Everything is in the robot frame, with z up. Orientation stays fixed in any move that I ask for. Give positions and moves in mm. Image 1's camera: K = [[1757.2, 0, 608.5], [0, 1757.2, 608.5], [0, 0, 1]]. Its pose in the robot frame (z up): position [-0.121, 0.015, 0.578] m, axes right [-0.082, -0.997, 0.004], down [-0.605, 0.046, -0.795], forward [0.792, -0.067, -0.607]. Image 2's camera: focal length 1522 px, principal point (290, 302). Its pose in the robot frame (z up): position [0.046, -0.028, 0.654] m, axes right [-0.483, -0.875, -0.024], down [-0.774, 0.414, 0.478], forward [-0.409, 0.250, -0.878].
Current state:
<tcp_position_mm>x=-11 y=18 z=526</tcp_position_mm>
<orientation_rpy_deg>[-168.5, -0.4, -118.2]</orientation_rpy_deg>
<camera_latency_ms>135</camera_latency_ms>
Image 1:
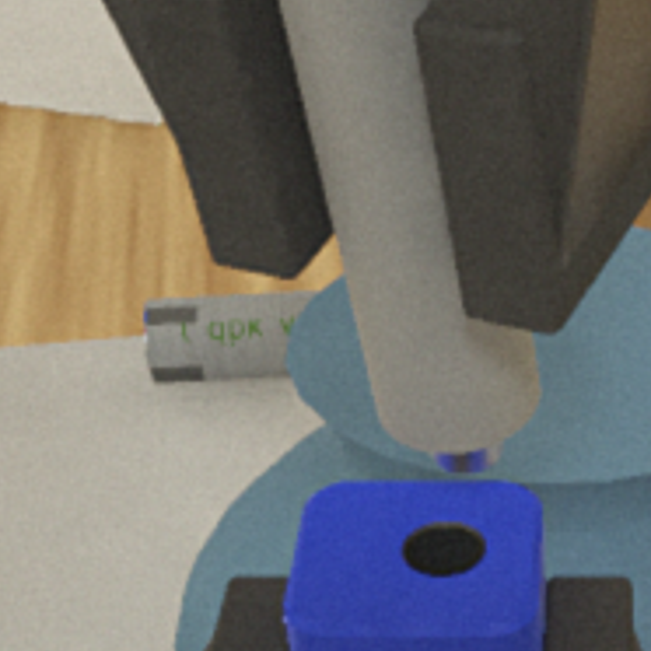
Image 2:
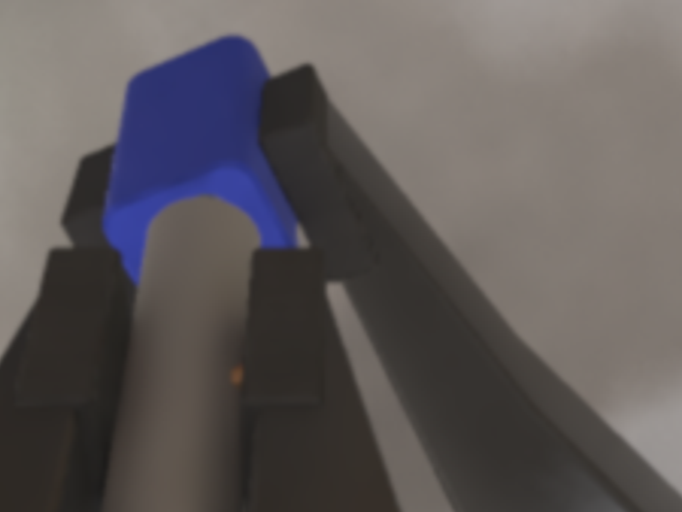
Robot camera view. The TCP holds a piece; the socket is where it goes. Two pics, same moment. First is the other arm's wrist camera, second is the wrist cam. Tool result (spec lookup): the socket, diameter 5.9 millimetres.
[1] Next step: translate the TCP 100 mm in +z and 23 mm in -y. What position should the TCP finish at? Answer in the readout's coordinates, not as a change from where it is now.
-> x=-11 y=-5 z=626
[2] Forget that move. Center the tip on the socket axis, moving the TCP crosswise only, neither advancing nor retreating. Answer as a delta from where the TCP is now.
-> x=-6 y=2 z=-1
